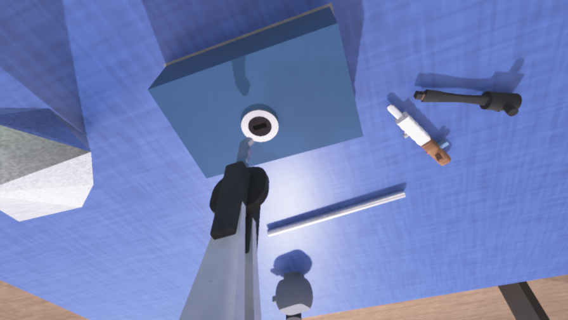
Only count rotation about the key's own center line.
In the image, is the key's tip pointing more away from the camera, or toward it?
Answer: Away
